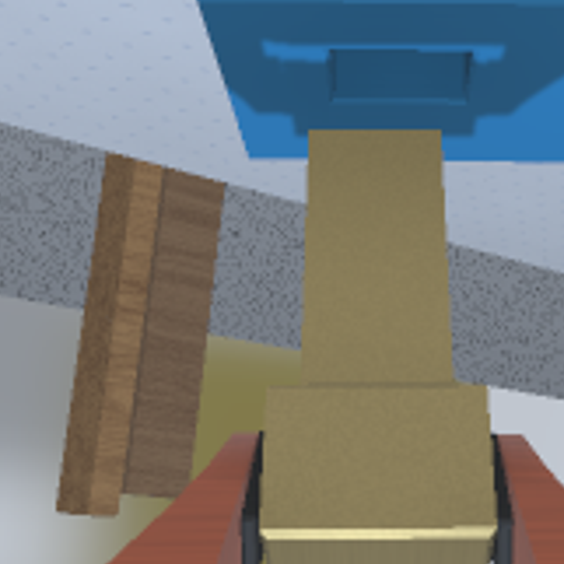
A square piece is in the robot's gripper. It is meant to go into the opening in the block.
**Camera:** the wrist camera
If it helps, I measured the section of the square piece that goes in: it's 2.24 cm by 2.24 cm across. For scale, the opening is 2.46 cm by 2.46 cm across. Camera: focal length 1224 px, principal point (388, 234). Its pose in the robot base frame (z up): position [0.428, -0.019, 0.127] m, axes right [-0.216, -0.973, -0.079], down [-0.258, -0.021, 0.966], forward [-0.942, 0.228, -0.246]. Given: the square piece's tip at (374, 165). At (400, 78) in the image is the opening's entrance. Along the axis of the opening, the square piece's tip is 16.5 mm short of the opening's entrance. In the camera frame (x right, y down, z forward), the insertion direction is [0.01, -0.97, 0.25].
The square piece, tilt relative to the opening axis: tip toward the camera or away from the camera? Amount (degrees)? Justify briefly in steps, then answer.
If it were straight, the square piece would be seen about 73° from end-on
It's seen about 51° from end-on
Its back end leans 73 - 51 = 22° toward the camera, so its tip points away from the camera
Answer: away, 22°
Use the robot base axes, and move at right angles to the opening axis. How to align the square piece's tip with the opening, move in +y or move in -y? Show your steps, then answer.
Move right ≈ 4.4 mm, along [-0.22, -0.97, -0.07]
Move away from the camera ≈ -0.2 mm, along [-0.98, 0.22, 0.00]
y: 4.4 × -0.97 + -0.2 × 0.22 = -4.3 mm
Answer: -y
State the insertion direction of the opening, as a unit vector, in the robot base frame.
[0.02, 0.07, -1.00]
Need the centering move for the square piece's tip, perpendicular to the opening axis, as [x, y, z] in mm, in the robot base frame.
[-0.8, -4.3, -0.3]
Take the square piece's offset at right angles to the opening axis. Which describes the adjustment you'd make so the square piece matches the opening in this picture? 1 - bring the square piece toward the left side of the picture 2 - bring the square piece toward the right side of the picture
2
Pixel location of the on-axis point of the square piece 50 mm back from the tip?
(376, 421)
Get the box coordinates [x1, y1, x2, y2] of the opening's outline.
[329, 50, 473, 102]
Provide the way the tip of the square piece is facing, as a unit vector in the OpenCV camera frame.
[-0.01, -0.82, 0.58]
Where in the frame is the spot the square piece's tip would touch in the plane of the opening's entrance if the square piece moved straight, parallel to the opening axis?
(375, 78)
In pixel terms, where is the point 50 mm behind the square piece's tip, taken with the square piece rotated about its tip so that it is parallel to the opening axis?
(372, 452)
